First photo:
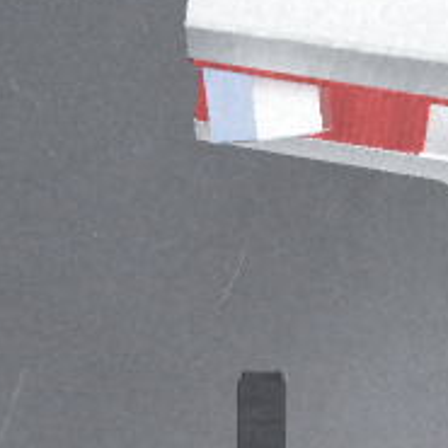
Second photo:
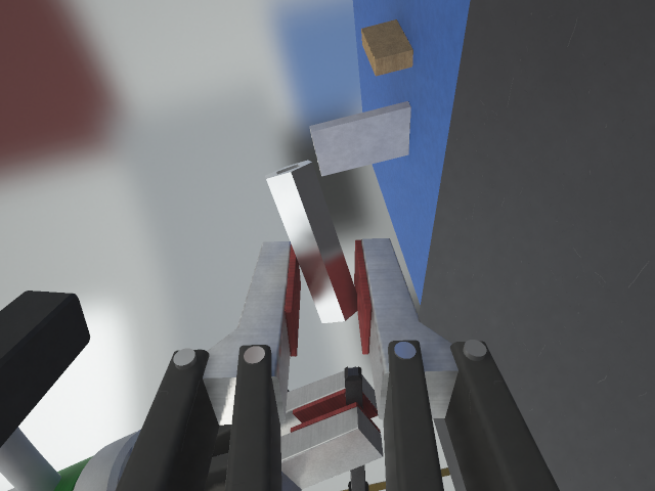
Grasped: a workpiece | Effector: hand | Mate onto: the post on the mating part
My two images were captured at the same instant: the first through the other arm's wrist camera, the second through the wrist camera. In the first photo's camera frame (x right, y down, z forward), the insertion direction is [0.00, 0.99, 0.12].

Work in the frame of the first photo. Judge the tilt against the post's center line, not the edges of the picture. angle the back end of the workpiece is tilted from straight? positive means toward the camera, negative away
+15°
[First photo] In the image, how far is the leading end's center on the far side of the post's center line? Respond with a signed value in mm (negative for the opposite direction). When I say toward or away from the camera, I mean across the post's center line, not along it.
-4
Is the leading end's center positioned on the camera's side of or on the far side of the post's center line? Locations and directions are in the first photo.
Camera's side
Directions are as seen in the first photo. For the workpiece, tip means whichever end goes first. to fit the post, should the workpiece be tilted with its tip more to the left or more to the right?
left
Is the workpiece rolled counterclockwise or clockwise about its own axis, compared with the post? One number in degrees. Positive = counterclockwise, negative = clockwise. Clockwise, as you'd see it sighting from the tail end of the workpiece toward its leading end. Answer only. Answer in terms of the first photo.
15
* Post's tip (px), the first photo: (261, 372)
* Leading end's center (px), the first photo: (273, 137)
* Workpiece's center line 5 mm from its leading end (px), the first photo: (269, 94)
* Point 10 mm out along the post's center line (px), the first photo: (261, 295)
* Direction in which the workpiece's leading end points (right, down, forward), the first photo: [0.12, 0.92, 0.37]
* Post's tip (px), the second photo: (353, 371)
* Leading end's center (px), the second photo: (339, 310)
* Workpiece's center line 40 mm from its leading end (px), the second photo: (298, 197)
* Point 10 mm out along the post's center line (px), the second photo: (352, 351)
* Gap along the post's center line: 29 mm
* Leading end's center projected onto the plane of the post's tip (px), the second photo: (343, 375)
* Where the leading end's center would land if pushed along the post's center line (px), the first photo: (273, 373)
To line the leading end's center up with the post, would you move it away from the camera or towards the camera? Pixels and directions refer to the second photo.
Away
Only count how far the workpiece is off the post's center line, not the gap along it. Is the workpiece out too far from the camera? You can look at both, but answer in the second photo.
No
